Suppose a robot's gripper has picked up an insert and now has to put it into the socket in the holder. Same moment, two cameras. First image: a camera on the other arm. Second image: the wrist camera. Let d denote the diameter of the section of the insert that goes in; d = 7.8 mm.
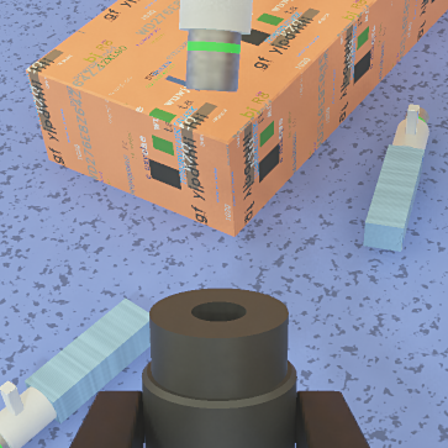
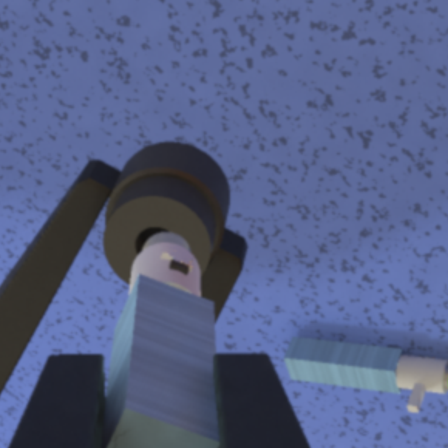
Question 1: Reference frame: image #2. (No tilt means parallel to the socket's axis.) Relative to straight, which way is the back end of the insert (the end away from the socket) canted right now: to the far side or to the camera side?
Camera side
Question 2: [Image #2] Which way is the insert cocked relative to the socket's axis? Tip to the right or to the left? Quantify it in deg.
left, 5 degrees
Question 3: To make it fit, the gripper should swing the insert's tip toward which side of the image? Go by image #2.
Right
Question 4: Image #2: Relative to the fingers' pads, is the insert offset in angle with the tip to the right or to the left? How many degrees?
right, 1 degree
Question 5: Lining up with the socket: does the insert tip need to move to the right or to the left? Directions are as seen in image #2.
left
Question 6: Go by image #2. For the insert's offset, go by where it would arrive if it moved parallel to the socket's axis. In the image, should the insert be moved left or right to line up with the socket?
Left
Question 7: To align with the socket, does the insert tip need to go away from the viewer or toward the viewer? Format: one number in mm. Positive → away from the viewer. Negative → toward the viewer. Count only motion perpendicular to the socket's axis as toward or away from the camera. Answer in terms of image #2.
15
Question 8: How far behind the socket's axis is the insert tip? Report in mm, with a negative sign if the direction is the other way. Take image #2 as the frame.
-15
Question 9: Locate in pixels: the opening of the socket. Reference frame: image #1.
(218,311)
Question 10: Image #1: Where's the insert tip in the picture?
(211,90)
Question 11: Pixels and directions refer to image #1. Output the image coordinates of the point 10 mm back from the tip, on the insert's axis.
(215,18)
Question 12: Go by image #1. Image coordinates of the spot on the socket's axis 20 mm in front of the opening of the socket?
(217,175)
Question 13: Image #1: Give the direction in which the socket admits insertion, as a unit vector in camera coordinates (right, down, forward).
[0.01, 0.91, 0.42]
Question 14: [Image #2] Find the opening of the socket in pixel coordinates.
(156,246)
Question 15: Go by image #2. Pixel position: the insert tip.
(166,254)
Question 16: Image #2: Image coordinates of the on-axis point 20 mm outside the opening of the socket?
(139,298)
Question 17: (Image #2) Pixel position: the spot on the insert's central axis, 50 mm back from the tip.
(159,412)
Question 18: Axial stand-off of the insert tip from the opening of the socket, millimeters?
29 mm
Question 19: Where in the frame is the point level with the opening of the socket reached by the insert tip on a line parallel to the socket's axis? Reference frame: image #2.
(189,180)
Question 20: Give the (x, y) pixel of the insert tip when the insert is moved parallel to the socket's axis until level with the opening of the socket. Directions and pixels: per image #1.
(213,278)
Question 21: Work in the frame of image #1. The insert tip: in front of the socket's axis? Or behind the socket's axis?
behind
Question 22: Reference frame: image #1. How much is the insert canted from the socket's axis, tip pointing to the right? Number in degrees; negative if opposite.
-4
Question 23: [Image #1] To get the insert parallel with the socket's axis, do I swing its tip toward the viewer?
no
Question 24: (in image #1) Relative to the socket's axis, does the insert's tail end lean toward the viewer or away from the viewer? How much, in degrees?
away, 8 degrees
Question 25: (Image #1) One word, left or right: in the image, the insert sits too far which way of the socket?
left
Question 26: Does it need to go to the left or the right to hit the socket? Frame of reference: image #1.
right
